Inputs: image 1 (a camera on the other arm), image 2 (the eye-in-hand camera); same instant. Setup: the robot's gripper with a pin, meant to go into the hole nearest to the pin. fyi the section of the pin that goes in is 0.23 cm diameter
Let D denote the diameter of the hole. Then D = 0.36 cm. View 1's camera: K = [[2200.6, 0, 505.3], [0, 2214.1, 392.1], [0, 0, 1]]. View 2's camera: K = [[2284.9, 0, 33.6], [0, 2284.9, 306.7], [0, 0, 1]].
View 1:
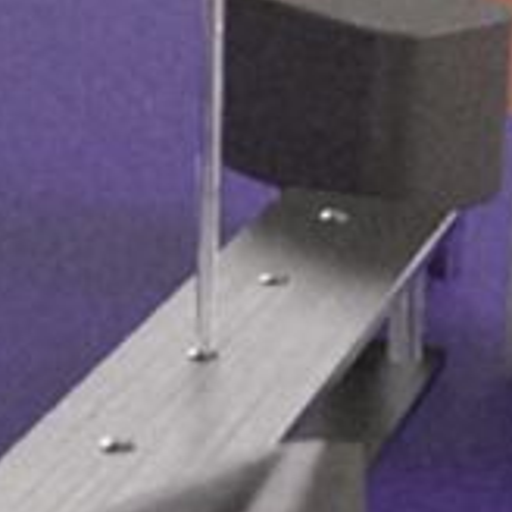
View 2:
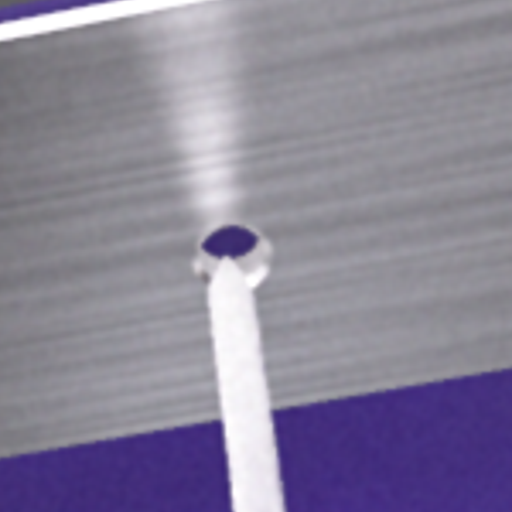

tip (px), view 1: [205, 353]
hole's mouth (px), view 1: [203, 355]
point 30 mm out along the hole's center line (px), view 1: [207, 122]
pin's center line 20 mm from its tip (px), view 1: [207, 200]
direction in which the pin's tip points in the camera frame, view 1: [-0.07, 0.91, 0.40]
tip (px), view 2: [226, 258]
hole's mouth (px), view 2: [232, 257]
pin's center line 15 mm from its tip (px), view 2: [247, 417]
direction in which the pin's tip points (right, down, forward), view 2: [0.00, -0.54, 0.84]
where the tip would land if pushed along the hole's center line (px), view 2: [226, 256]
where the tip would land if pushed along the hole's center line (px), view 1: [205, 354]

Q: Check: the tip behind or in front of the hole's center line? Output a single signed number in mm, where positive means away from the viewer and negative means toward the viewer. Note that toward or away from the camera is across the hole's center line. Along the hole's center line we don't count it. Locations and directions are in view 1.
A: 0
